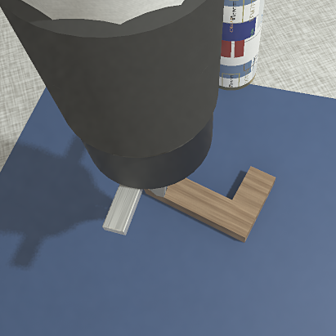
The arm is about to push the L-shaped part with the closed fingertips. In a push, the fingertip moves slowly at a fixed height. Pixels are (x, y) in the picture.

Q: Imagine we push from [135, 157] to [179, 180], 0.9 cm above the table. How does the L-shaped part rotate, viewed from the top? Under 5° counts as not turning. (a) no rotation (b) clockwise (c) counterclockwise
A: a
